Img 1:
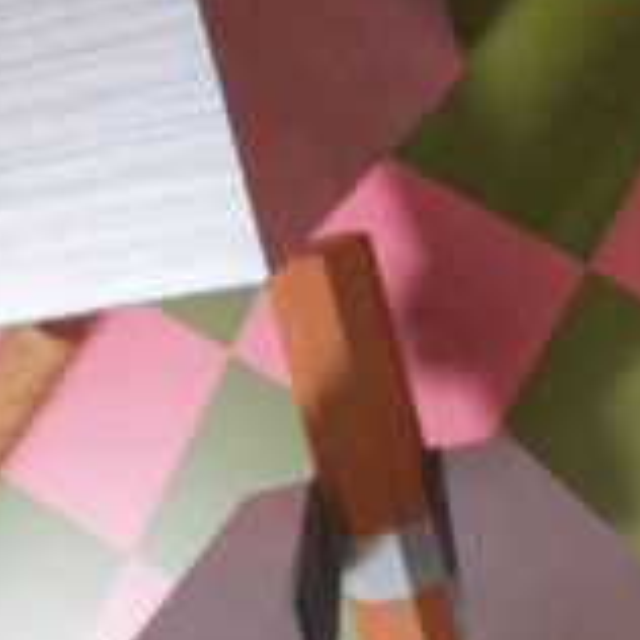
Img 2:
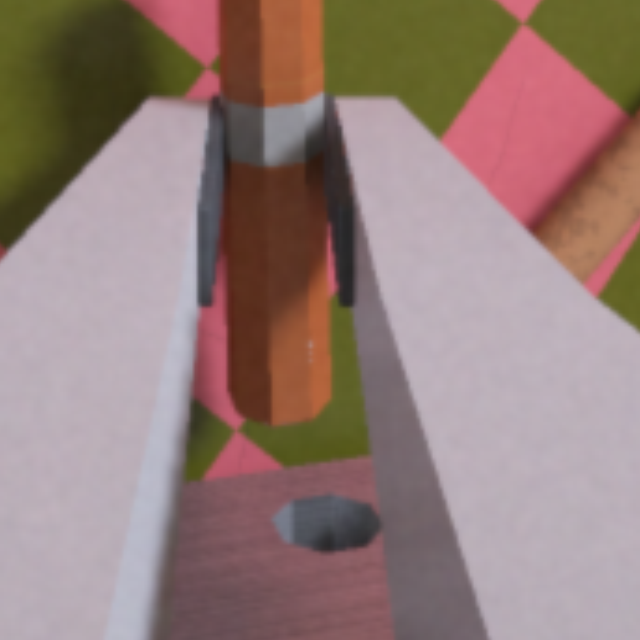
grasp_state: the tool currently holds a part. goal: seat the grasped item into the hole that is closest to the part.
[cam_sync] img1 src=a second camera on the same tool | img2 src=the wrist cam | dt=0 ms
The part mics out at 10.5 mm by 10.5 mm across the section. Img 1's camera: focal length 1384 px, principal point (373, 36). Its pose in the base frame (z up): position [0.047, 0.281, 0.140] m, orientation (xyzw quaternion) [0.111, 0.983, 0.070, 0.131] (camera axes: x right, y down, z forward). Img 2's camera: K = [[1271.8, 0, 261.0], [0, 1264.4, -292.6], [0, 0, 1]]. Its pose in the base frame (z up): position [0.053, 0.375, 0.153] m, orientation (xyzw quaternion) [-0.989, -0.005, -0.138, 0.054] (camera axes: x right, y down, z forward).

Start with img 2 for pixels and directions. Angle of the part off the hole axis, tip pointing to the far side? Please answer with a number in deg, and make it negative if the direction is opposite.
+7
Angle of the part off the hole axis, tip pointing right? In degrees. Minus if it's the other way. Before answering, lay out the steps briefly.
Tip at (279, 398)
30 mm back along its center line: (272, 126)
If it were straight, that would be at (277, 116)
The difference has a component of 4.9 px left
At about 9.12 px/mm, that's 4.9 / 9.12 = 0.5 mm
Its back end leans asin(0.5 / 30) = 1° that way, so its tip points right
=> +1
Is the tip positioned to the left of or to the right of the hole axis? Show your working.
Tip at (279, 398), hole at (328, 522)
Gap along the axis ≈ 12.0 mm
Pushed straight in, it lands at (280, 515)
Its miss has a component of 48.2 px left
Scale that way ≈ 9.35 px/mm
Offset = 48.2 / 9.35 = 5.2 mm
=> left
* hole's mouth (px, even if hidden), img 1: (234, 144)
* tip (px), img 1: (314, 244)
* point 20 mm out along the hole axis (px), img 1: (283, 336)
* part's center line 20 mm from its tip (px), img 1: (366, 439)
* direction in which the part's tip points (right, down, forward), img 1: [-0.26, -0.97, 0.02]
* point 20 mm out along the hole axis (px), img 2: (326, 326)
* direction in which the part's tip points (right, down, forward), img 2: [0.03, 1.00, 0.02]
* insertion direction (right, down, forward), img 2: [0.00, 0.99, -0.11]
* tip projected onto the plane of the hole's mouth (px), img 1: (285, 129)
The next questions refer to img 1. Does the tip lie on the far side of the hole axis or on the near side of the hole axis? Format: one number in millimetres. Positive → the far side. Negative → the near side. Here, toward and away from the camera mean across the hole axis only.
+0.9
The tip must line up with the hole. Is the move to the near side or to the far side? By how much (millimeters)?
0.9 mm to the near side
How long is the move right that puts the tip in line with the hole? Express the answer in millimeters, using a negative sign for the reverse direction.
-5.2
